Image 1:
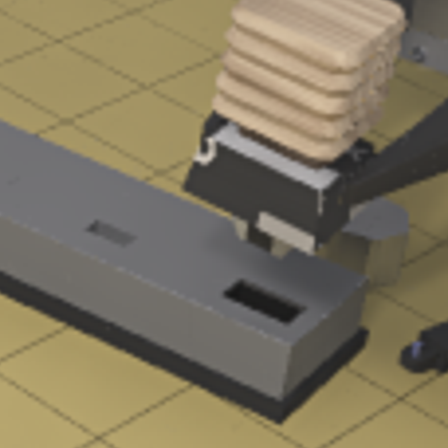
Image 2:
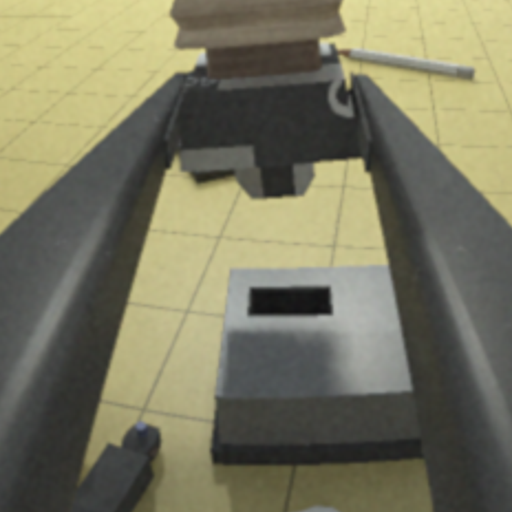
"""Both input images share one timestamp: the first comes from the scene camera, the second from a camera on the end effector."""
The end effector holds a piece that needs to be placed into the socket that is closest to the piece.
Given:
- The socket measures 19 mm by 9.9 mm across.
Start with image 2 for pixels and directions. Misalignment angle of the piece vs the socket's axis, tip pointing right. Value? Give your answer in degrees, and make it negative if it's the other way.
4

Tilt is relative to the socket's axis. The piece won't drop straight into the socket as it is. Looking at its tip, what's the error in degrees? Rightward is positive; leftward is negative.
+4°
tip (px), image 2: [277, 192]
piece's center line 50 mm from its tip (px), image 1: [304, 81]

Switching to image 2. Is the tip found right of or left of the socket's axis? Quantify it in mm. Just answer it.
left, 2.4 mm

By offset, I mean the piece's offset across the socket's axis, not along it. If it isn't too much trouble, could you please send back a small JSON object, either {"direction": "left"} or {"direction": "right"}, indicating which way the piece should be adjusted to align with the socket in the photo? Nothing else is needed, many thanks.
{"direction": "right"}
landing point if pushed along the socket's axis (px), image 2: [280, 272]

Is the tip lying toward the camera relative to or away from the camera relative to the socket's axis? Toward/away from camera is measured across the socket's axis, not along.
away

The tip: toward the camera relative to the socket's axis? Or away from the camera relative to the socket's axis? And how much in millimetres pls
away, 11.7 mm
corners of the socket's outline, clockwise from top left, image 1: [224, 295], [242, 280], [303, 307], [286, 322]
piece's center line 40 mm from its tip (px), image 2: [262, 32]
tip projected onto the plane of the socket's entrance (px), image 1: [251, 322]
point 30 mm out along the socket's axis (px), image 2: [288, 199]

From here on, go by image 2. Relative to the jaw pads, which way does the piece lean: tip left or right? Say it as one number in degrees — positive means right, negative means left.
6
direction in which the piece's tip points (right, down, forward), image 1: [-0.13, 0.84, 0.53]

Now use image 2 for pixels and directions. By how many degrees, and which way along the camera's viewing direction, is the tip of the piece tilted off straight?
3° toward the camera

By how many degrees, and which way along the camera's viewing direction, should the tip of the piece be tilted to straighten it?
3° away from the camera
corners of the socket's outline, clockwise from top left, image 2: [252, 288], [327, 287], [329, 313], [250, 314]
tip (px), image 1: [266, 242]
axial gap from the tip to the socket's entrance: 25.0 mm

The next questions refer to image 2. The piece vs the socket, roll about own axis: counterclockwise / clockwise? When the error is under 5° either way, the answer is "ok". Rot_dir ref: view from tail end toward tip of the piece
ok
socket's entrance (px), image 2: [290, 301]

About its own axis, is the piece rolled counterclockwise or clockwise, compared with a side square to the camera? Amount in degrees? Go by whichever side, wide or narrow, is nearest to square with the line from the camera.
clockwise, 3°
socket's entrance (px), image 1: [264, 301]

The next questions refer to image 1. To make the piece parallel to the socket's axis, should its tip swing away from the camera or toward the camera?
toward

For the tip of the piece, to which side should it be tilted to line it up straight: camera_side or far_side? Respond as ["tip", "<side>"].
["tip", "camera_side"]
